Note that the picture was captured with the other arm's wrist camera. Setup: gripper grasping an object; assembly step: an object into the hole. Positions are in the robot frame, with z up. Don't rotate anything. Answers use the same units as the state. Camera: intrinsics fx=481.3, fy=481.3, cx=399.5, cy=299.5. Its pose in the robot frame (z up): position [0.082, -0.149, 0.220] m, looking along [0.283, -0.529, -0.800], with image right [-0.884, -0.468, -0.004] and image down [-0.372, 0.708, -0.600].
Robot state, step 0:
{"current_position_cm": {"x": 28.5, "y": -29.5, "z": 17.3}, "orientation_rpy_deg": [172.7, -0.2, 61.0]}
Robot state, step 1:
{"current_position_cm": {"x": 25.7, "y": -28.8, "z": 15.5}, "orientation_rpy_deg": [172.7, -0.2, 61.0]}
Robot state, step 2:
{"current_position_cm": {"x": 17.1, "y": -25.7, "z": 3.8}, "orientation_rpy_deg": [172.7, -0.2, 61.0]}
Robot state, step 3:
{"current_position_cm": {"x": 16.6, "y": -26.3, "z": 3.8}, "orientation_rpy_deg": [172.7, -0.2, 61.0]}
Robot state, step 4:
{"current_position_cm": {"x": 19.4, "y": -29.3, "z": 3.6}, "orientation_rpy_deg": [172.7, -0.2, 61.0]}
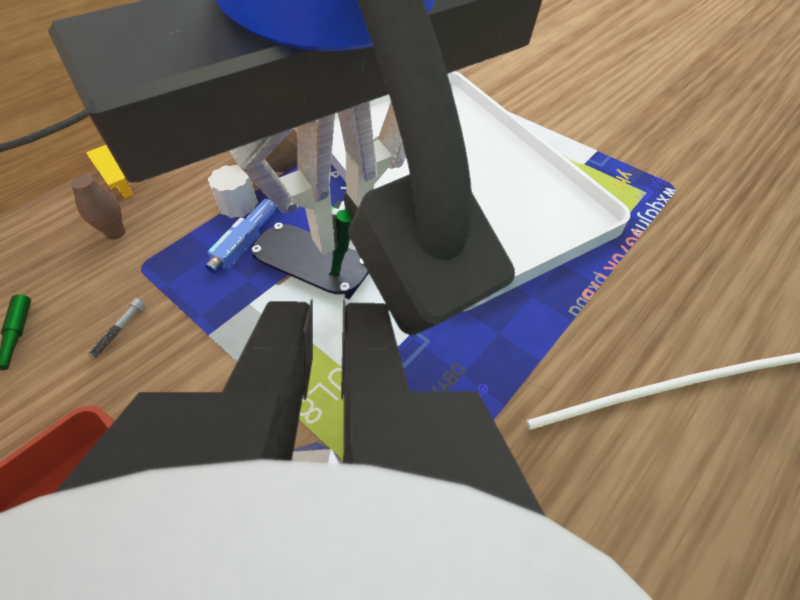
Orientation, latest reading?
[172.7, -0.2, 61.0]
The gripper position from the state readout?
{"x": 19.4, "y": -29.3, "z": 3.6}
